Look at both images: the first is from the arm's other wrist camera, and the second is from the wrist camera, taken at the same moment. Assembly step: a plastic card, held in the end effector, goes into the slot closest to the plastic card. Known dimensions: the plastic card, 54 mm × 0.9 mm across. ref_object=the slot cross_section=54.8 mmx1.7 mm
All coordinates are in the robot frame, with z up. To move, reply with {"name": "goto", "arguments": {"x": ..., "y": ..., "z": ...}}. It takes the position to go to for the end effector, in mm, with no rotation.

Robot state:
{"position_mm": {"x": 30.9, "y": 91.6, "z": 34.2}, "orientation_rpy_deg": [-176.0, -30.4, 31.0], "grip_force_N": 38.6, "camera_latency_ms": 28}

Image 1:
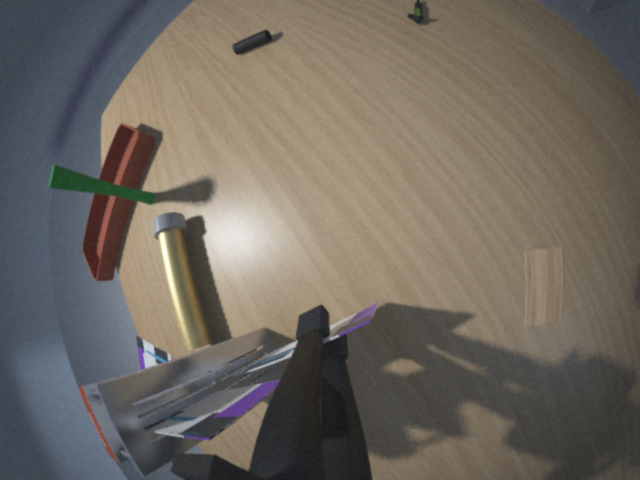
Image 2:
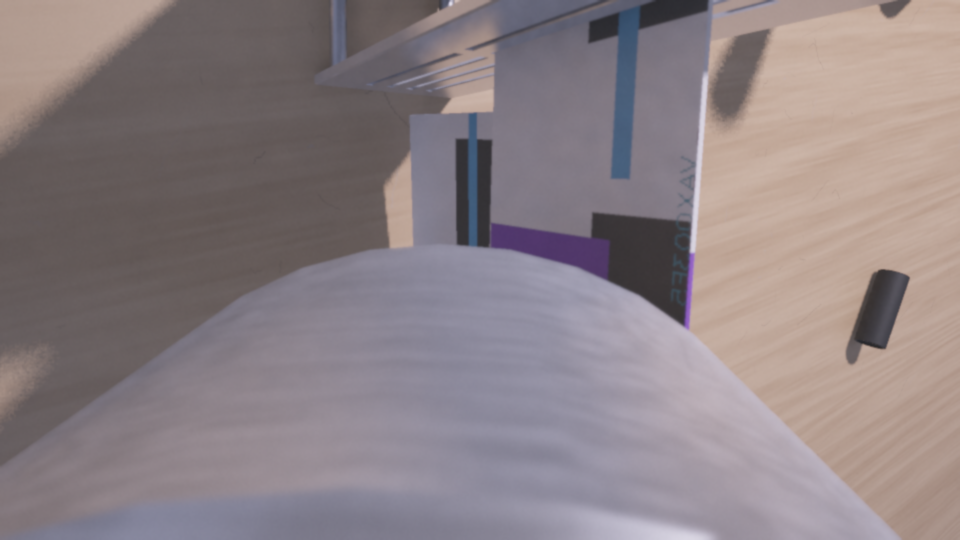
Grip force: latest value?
38.6 N

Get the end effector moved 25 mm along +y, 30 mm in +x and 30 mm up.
{"name": "goto", "arguments": {"x": 60.9, "y": 116.6, "z": 64.2}}
